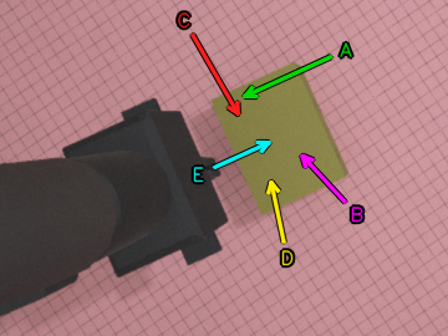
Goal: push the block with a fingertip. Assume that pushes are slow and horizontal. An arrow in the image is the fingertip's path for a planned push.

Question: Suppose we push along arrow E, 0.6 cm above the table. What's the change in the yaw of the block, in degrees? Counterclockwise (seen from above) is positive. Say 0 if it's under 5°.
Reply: 0
